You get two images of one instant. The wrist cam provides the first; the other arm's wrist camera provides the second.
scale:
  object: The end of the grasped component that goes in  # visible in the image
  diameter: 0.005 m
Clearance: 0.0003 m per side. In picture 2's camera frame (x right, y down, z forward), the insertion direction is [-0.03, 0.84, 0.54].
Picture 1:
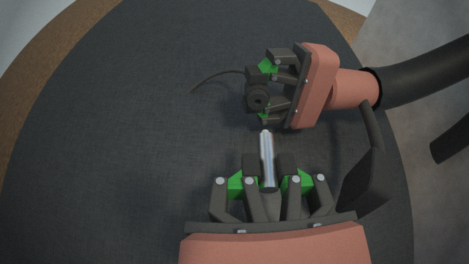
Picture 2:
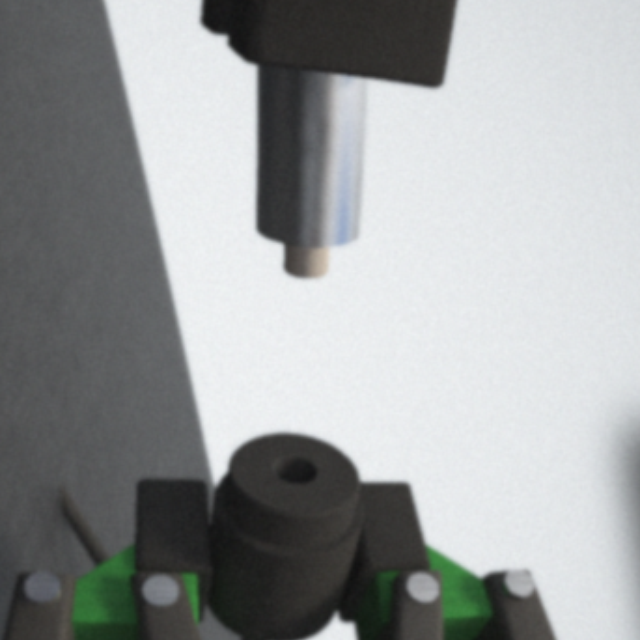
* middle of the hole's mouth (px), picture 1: [257, 102]
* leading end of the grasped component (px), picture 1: [265, 131]
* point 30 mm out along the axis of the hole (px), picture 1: [261, 128]
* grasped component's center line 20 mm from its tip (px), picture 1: [266, 155]
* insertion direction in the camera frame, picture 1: [0.02, -0.73, 0.69]
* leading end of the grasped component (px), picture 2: [305, 270]
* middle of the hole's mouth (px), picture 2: [295, 469]
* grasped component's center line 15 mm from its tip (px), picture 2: [311, 133]
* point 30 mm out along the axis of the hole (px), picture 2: [328, 257]
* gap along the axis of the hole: 30 mm
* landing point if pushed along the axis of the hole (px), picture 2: [274, 485]
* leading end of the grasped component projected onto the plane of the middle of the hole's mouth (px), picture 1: [261, 105]
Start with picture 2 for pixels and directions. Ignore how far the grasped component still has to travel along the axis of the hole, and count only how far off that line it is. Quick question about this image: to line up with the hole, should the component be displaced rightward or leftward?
It should be displaced rightward.
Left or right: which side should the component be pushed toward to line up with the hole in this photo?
right
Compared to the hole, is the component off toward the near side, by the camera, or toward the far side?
Toward the near side, 4 mm.
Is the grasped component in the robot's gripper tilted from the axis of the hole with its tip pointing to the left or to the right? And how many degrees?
4° right
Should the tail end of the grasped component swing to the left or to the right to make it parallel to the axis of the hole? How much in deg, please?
4° right
